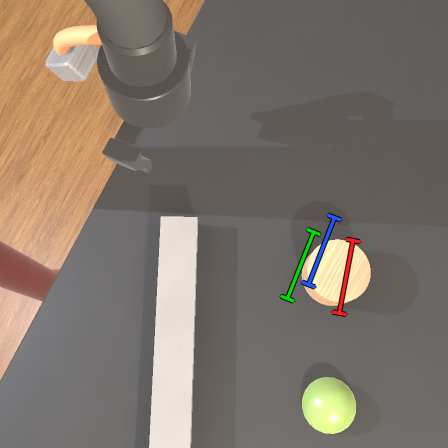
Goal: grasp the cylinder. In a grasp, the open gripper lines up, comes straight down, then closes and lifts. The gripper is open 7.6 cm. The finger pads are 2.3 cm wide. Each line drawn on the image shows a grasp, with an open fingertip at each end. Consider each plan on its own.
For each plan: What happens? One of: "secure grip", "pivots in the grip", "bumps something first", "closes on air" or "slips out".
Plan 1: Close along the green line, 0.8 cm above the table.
slips out
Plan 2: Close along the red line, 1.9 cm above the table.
secure grip
